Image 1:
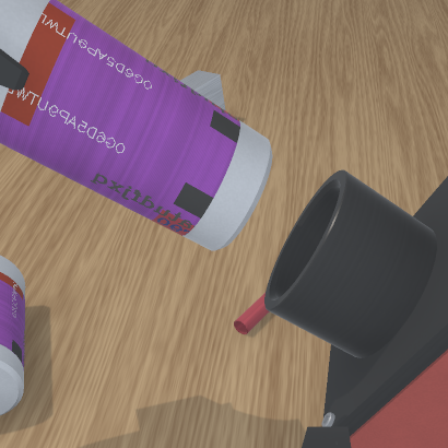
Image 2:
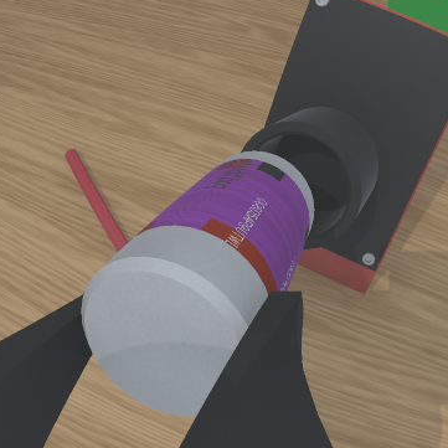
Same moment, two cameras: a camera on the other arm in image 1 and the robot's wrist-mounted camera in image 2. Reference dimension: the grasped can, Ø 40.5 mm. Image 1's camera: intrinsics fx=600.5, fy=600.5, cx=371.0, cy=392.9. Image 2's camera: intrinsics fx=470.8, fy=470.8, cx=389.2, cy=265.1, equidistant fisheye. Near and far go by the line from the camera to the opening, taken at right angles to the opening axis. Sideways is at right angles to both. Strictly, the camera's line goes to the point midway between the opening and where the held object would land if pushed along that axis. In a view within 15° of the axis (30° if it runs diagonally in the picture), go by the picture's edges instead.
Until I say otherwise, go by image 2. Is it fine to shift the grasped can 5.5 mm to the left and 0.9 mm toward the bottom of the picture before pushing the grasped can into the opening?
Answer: Not yet. That move goes the wrong way. Tilt the grasped can's back end 9° to the left, pivoting on its leading end. Move the grasped can 5.5 mm to the right and 0.9 mm toward the bottom of the picture. Then guide it straight in.
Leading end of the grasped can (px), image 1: (242, 197)
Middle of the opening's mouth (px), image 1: (302, 240)
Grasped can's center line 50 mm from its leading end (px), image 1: (87, 107)
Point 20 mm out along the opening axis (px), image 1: (249, 208)
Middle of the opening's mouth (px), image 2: (295, 188)
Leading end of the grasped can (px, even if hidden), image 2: (258, 205)
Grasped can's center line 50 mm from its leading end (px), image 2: (211, 272)
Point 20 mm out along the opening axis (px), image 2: (276, 205)
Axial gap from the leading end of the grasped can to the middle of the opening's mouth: 22.9 mm
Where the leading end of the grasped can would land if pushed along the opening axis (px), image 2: (281, 185)
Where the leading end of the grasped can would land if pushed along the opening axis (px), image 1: (302, 234)
